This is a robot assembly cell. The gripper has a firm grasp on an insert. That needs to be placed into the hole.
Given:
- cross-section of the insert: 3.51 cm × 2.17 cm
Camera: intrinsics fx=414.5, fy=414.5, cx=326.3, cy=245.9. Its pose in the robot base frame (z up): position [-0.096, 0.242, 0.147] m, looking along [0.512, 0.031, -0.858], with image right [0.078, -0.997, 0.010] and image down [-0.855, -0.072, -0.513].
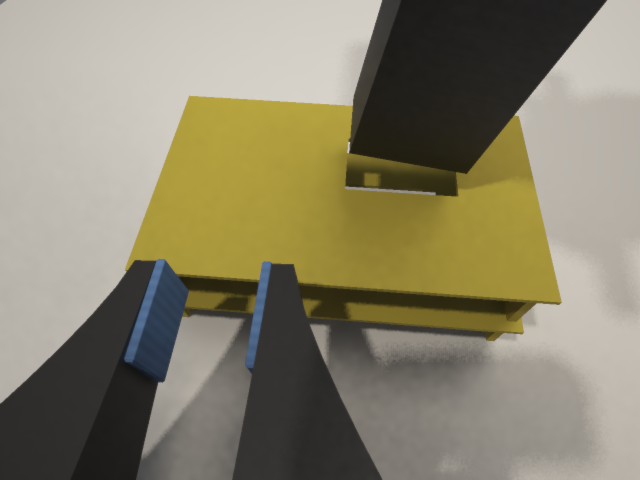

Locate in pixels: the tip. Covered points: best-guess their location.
[408, 134]
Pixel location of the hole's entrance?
[401, 166]
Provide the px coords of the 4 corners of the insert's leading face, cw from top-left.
[353, 96], [462, 117], [466, 174], [349, 153]
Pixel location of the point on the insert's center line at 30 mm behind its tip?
[452, 49]
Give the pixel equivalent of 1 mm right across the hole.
3.1
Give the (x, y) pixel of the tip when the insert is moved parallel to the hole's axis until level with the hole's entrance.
[401, 166]
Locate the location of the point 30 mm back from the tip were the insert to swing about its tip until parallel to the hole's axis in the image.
[431, 39]
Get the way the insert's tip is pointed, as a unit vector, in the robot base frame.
[0.09, 0.16, -0.98]
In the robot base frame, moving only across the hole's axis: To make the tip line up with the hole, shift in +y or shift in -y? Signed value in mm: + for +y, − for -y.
0
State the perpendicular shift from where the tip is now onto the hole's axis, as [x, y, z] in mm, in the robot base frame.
[0.0, 0.0, 0.0]
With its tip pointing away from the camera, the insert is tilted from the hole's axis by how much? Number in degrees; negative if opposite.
3
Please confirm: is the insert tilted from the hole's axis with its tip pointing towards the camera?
no
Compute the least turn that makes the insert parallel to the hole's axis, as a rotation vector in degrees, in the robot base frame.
[-9, 5, 0]
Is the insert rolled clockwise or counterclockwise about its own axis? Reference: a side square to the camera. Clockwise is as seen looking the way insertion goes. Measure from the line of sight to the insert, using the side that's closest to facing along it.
counterclockwise
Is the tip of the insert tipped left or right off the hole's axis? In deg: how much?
left, 10 degrees
